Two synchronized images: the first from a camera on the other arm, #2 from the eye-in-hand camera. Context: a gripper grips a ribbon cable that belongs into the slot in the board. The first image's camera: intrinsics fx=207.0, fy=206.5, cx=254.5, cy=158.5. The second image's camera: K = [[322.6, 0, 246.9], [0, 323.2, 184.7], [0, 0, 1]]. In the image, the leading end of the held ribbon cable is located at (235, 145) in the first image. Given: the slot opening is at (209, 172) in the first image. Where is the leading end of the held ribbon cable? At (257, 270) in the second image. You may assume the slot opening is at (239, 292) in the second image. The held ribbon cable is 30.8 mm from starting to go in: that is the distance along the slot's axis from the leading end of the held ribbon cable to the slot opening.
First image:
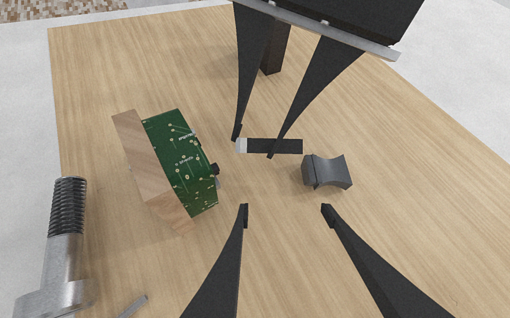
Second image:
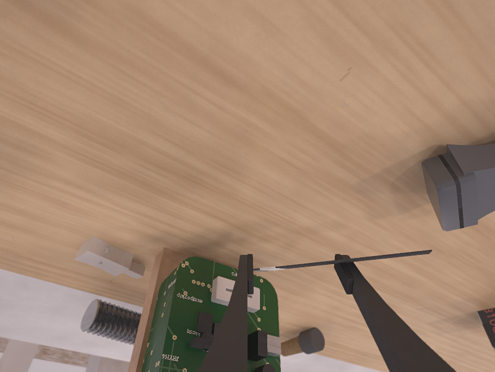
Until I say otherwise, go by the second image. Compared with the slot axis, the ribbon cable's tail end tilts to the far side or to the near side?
Far side

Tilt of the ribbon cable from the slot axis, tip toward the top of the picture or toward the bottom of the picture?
Up

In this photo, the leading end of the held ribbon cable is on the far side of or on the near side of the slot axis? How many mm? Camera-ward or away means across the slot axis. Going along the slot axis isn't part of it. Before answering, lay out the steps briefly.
The second image: tip at (257, 270), slot at (239, 292)
The first image: tip at (235, 145), slot at (209, 172)
Let g be the gap along the axis, d the offset away from the second image's camera, and s the offset downward in the second image
s ≈ -3.4 mm
In the second image it looks 10.0 mm out along the axis: 0.61 g + 0.79 d + 0.01 s = 10.0
In the first image it looks 30.5 mm out along the axis: 0.99 g - 0.03 d + 0.12 s = 30.5
Solving: g = 30.9 mm, d = -11.1 mm
=> Near side, 11.1 mm

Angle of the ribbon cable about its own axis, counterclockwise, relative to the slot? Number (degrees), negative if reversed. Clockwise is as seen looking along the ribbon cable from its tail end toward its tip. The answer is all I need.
23
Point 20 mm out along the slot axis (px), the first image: (230, 162)
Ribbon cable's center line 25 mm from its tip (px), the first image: (263, 145)
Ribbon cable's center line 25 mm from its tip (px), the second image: (321, 263)
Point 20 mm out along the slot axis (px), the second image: (263, 276)
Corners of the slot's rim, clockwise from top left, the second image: (226, 287), (252, 295), (252, 297), (226, 290)
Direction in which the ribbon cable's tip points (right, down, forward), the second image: [-0.90, 0.20, 0.38]
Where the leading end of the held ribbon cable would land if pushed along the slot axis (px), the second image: (218, 297)
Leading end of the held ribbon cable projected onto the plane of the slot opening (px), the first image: (203, 159)
